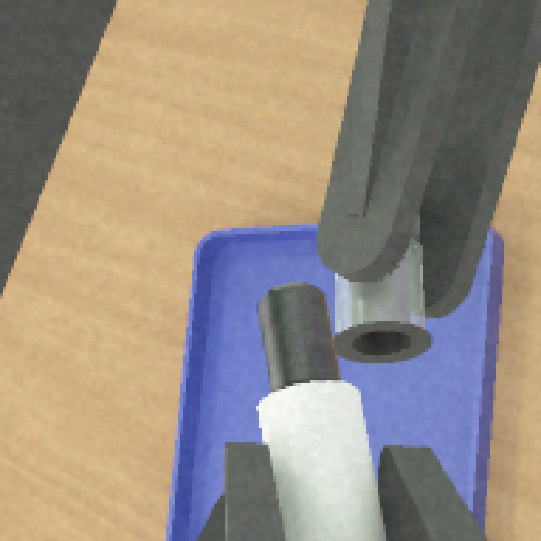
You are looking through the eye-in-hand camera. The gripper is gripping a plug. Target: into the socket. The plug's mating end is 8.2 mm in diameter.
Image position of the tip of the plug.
(290, 292)
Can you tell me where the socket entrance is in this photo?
(381, 343)
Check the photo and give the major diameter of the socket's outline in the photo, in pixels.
60
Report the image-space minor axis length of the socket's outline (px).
25
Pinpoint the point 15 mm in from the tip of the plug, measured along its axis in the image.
(309, 409)
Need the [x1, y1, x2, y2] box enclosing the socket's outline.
[351, 330, 411, 355]
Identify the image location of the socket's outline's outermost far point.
(381, 355)
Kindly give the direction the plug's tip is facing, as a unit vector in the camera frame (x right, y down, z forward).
[-0.13, -0.93, 0.34]
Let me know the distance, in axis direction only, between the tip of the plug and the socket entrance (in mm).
7
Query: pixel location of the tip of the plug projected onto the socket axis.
(383, 387)
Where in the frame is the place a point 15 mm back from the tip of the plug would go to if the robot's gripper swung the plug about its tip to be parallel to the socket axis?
(291, 409)
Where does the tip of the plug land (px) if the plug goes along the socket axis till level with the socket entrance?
(289, 242)
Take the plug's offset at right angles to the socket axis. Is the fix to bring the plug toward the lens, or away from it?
Away from the lens, 30 mm.
